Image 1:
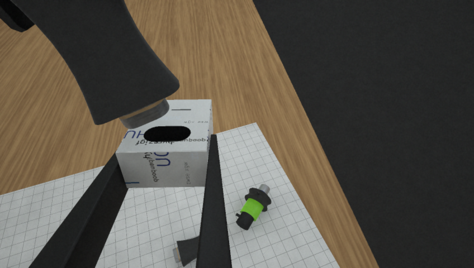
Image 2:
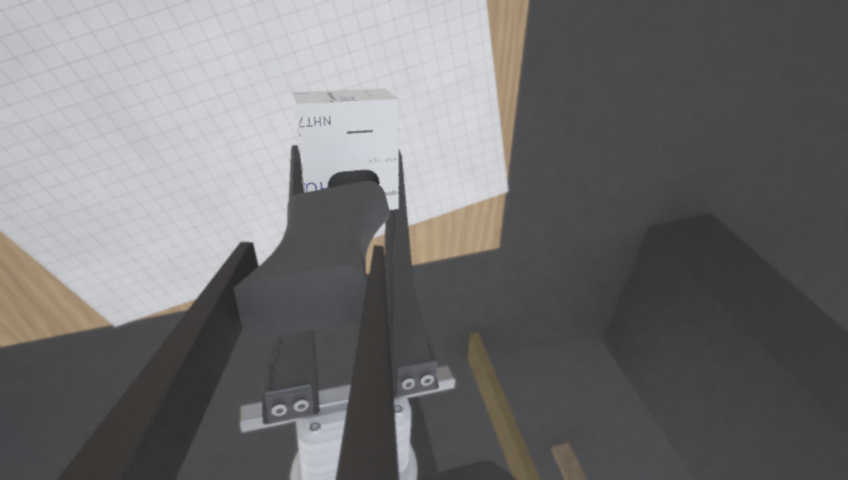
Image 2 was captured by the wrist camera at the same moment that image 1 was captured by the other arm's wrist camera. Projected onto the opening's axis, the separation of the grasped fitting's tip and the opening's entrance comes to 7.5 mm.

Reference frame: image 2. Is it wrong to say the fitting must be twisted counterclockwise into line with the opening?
Yes

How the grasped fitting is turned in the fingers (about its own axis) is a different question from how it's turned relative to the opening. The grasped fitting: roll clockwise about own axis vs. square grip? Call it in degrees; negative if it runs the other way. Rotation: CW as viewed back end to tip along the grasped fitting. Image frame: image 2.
-13.2

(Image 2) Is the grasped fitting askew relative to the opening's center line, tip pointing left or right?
right

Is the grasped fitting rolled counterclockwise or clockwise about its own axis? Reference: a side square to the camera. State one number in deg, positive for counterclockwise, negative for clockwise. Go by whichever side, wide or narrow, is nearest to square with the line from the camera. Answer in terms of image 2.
35.4
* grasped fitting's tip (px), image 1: (148, 117)
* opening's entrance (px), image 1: (167, 133)
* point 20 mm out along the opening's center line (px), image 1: (157, 78)
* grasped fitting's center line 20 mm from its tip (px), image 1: (112, 59)
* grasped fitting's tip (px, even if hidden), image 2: (342, 200)
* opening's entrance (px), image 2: (353, 185)
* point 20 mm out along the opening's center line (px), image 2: (367, 212)
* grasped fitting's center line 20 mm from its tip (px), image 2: (329, 234)
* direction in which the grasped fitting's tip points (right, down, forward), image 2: [0.02, -0.48, 0.88]
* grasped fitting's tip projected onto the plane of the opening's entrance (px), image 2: (338, 190)
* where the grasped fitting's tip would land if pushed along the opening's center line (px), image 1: (152, 135)
